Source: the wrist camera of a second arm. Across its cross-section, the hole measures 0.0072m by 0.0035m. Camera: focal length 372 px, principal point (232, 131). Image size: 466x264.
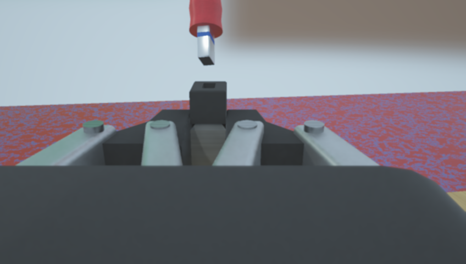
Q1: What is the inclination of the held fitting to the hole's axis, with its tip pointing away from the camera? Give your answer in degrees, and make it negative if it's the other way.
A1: -28
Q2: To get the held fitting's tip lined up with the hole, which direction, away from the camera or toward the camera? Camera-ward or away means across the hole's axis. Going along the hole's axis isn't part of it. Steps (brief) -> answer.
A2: Tip at (206, 61), hole at (209, 85)
Gap along the axis ≈ 7.4 mm
Pushed straight in, it lands at (207, 90)
Its miss has a component of 4.6 px toward the camera
Scale that way ≈ 0.77 px/mm
Offset = 4.6 / 0.77 = 6.0 mm
Answer: away
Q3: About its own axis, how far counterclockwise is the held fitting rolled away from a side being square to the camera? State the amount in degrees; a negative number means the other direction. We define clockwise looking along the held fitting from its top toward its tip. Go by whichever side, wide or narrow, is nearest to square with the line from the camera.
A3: -12
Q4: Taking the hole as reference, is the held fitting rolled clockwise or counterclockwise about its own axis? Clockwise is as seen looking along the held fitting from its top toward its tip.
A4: clockwise
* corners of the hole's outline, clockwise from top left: (203, 82), (215, 82), (214, 88), (201, 88)
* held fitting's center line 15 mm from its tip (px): (205, 5)
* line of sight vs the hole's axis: 79°
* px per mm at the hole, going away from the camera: 0.7
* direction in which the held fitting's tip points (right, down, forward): [0.03, 0.99, -0.16]
